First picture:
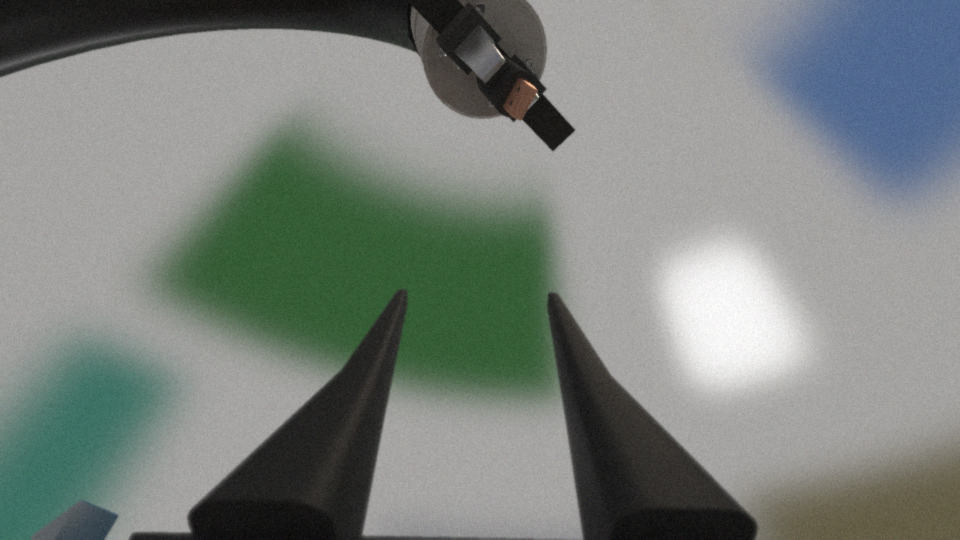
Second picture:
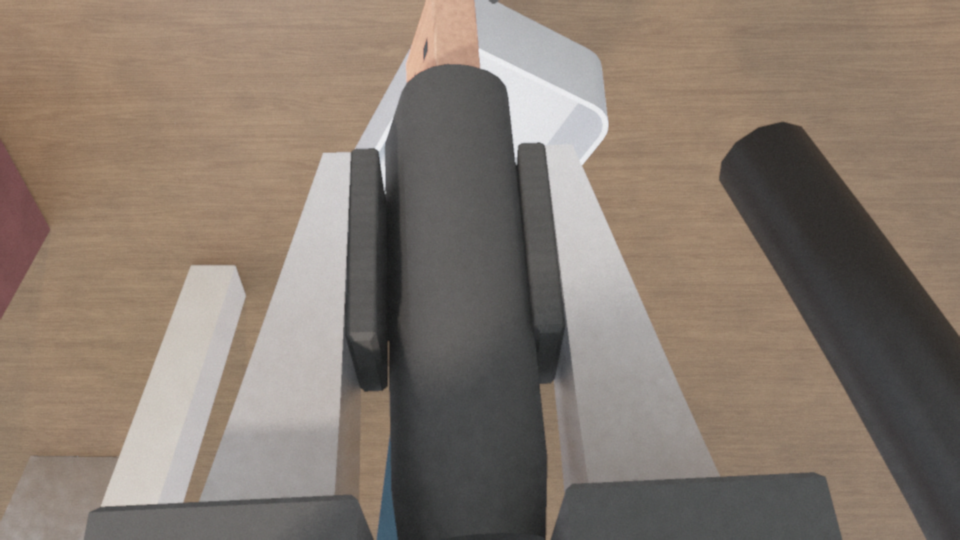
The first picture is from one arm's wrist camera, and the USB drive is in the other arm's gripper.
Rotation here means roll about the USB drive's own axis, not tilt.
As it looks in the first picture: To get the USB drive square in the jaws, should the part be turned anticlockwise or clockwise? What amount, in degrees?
clockwise, 16 degrees
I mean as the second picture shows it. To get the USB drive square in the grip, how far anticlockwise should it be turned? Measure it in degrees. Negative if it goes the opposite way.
+16
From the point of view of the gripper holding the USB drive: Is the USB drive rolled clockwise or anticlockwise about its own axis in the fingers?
clockwise
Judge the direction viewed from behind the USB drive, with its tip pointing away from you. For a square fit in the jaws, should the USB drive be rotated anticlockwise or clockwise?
anticlockwise
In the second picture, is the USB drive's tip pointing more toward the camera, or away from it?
away
